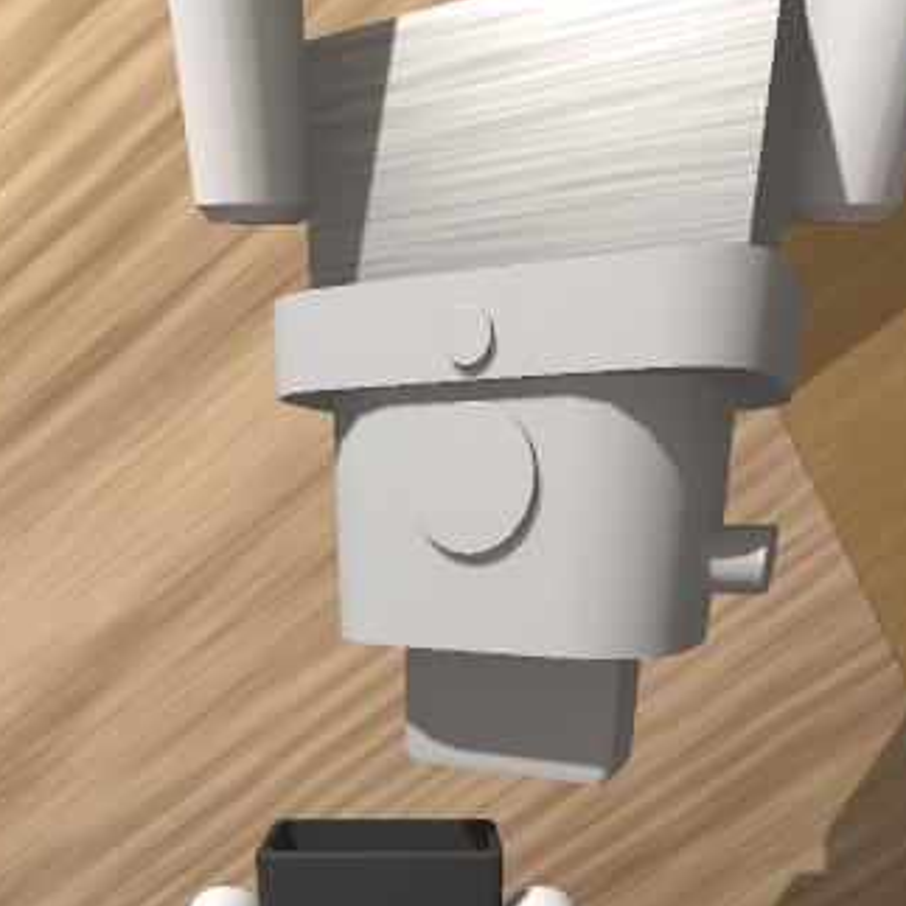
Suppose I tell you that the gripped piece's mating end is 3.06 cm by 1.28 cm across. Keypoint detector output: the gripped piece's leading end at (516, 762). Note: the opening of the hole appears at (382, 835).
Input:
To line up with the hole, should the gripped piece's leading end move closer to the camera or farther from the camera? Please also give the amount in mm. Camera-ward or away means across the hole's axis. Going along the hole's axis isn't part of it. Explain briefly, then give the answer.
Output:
Tip at (516, 762), hole at (382, 835)
Gap along the axis ≈ 12.1 mm
Pushed straight in, it lands at (513, 842)
Its miss has a component of 6.4 px closer to the camera
Scale that way ≈ 1.93 px/mm
Offset = 6.4 / 1.93 = 3.3 mm
Answer: 3.3 mm farther
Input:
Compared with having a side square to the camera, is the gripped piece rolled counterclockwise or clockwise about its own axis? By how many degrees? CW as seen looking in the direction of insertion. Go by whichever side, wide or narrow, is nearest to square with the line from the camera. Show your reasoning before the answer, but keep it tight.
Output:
Across its tip, its midline runs from (426, 751) to (615, 774)
Square to the camera, that would run from (416, 759) to (618, 765)
So it's rolled about 20° clockwise
Answer: 20° clockwise
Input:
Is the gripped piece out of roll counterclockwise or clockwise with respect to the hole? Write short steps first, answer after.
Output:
Across its tip, its midline runs from (426, 751) to (615, 774)
Matched to the hole, that would run from (415, 761) to (616, 762)
So it's rolled about 26° clockwise
Answer: clockwise
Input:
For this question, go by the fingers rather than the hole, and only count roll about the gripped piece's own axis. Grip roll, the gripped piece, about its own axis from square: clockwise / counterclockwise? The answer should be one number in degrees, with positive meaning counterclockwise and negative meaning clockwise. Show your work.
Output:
Across its tip, its midline runs from (426, 751) to (615, 774)
Square in the fingers, that would run from (415, 761) to (616, 762)
So it's rolled about 26° clockwise
Answer: -26
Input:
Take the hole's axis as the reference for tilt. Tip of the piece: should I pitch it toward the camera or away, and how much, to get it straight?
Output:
Toward, 3°
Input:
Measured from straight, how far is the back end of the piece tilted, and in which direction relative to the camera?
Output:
3°, toward the camera
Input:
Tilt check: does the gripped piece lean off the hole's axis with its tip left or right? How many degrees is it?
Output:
0°
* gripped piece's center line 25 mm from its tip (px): (525, 578)
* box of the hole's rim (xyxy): [264, 821, 494, 850]
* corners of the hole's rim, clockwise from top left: (281, 821), (487, 821), (494, 850), (264, 850)
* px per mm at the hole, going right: 6.5
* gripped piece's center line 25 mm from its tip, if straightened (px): (523, 577)
